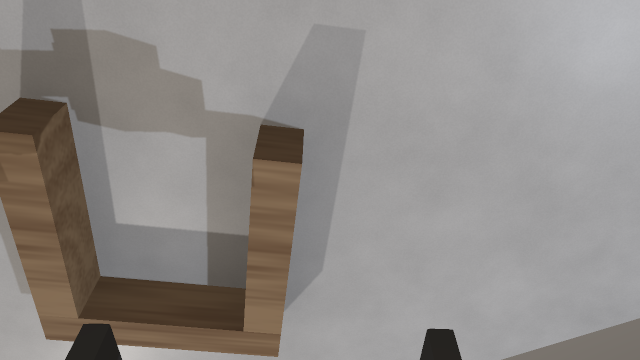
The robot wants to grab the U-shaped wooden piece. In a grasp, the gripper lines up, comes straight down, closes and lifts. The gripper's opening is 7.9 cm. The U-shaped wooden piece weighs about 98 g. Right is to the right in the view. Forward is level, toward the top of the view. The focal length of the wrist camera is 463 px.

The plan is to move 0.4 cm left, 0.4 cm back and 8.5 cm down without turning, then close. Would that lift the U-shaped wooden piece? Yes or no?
Yes
